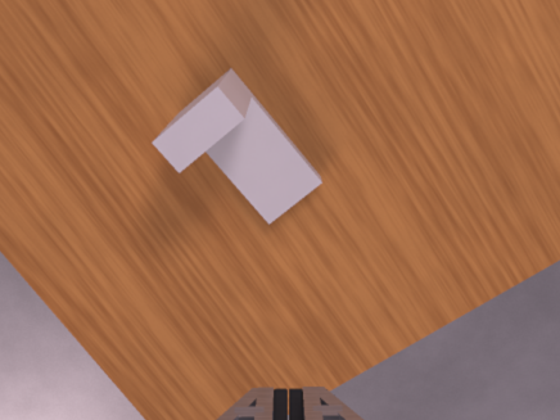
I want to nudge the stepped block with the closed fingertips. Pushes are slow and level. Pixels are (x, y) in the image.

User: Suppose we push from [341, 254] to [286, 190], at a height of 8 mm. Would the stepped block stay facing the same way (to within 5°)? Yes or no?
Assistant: Yes
